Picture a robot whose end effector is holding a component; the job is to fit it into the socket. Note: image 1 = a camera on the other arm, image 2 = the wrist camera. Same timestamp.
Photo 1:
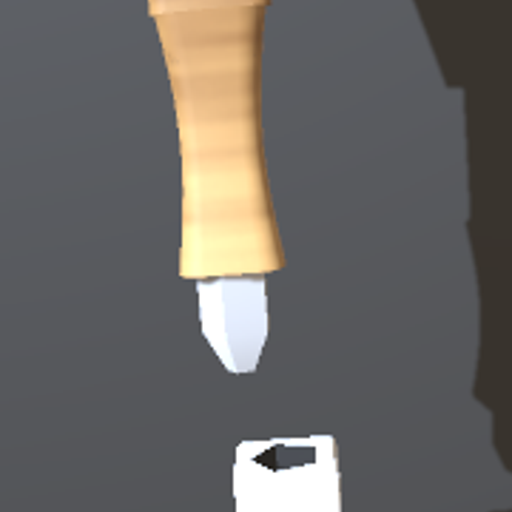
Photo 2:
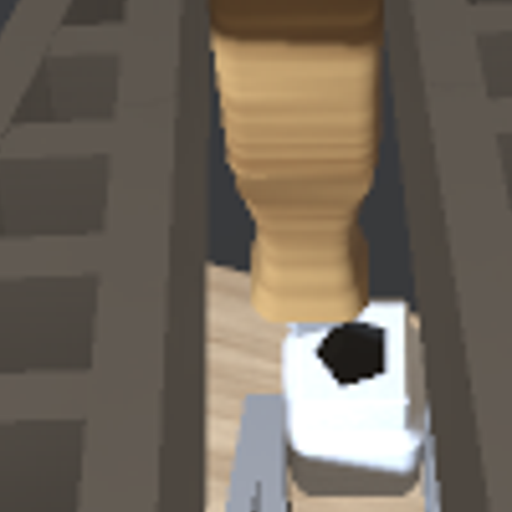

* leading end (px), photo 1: [242, 369]
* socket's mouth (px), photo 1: [286, 456]
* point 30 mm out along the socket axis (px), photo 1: [256, 124]
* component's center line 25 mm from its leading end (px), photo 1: [217, 83]
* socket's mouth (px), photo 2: [353, 351]
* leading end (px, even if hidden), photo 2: [312, 317]
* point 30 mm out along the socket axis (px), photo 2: [349, 233]
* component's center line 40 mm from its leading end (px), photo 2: [300, 93]
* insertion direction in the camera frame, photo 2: [0.05, 0.41, 0.91]
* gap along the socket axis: 8.6 mm
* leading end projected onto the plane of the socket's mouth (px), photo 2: [315, 346]
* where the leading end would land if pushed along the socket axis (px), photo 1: [251, 457]

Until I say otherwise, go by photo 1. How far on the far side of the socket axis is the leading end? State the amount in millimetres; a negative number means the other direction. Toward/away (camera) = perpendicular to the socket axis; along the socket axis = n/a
0.6

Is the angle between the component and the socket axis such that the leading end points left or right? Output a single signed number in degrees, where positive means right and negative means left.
-1

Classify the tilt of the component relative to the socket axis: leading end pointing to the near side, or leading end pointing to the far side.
near side

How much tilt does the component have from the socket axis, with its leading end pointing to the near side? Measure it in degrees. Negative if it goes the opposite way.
3
